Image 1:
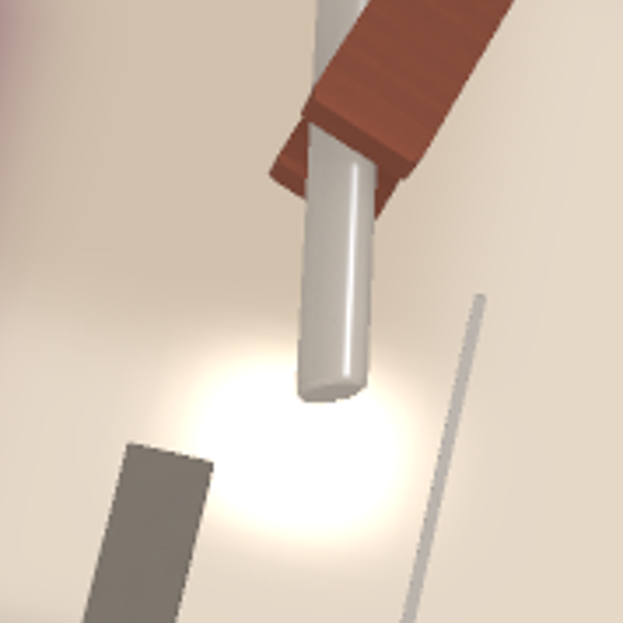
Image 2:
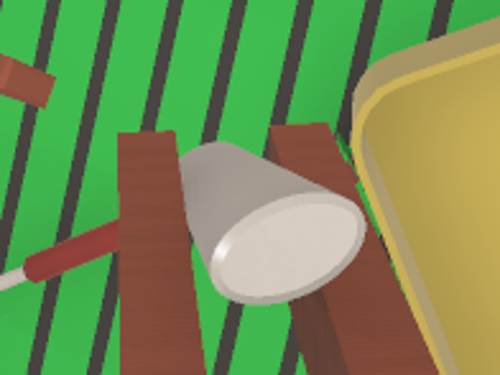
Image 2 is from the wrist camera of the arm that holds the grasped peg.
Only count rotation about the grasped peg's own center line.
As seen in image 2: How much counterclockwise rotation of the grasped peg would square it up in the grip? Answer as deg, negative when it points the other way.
-21

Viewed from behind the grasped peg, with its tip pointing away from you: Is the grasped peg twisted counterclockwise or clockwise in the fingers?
counterclockwise

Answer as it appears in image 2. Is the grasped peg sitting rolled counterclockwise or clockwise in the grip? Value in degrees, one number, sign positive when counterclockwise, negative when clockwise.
21
